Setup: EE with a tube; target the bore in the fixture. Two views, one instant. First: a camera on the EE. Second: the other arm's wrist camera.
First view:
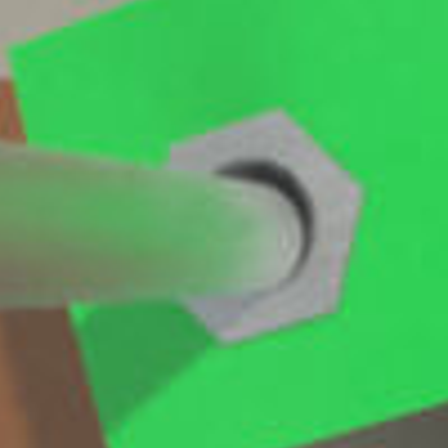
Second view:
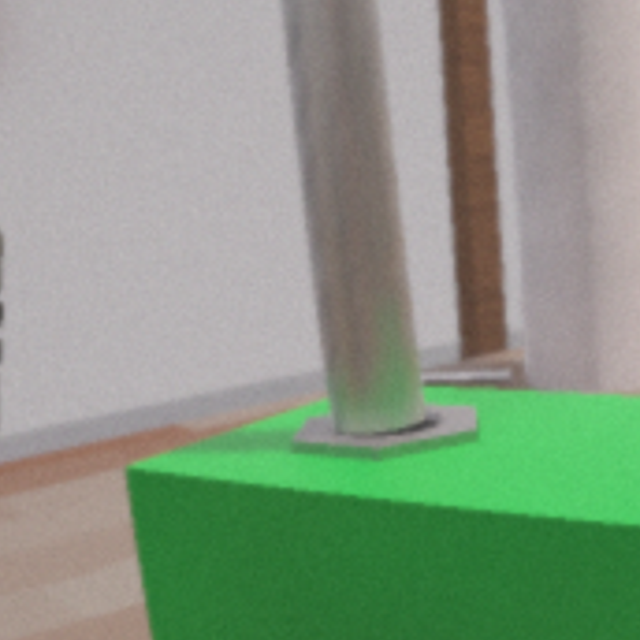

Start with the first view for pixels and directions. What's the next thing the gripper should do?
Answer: Swing the tube's rear end 2 deg toward the top of the picture, pivoting on its leading end. Shift the tube 0.001 m toward the top of the picture. Then slide it straight in.
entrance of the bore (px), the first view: [250, 226]
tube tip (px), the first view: [249, 238]
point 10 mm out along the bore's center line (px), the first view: [222, 220]
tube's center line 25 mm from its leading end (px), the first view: [163, 233]
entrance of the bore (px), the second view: [387, 423]
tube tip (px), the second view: [379, 421]
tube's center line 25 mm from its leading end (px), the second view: [354, 227]
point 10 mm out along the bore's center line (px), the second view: [381, 346]
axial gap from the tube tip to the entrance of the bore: 0.000 m
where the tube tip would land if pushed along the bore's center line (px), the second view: [379, 425]
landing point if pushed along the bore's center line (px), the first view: [250, 238]
